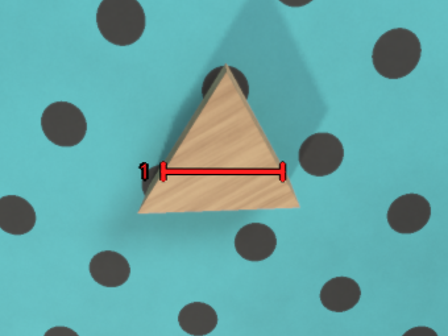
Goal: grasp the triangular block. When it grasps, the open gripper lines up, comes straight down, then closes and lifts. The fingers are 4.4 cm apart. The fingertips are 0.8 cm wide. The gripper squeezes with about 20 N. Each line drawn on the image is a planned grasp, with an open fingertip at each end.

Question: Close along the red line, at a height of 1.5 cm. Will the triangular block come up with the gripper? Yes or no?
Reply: No
